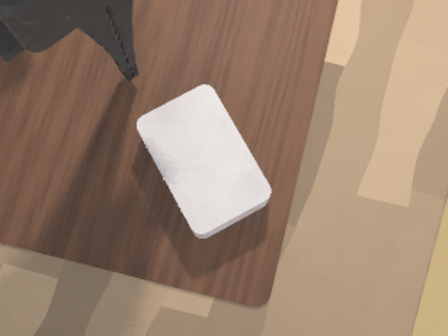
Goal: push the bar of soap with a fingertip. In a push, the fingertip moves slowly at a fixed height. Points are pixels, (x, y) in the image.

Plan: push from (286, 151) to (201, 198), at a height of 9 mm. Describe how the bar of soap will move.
It slides, and turns clockwise by about 40° (seen from above).
